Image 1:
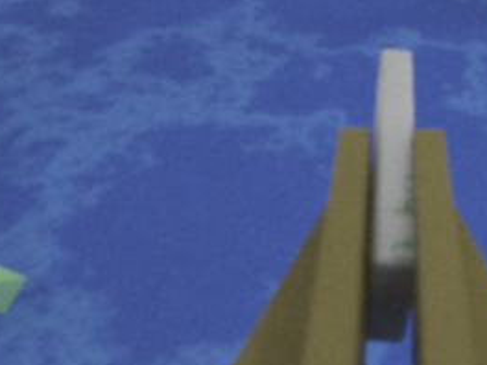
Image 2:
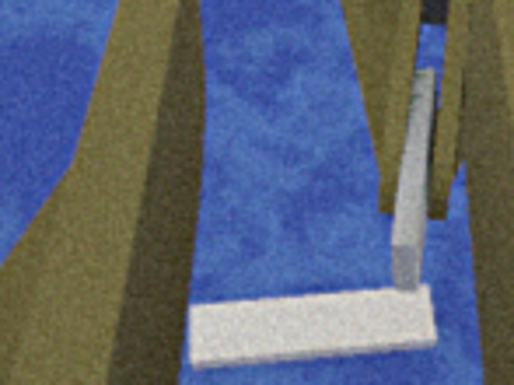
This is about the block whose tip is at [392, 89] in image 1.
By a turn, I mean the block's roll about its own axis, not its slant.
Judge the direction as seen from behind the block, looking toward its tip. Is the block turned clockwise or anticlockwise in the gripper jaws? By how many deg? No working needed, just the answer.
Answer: Clockwise, 5°
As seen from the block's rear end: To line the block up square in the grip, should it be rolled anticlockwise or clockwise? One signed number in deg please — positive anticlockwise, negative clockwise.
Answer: 5
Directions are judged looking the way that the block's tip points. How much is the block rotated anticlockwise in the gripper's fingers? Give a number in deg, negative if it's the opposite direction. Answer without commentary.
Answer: -5
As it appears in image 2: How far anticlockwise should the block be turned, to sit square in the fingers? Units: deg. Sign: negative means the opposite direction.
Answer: -5
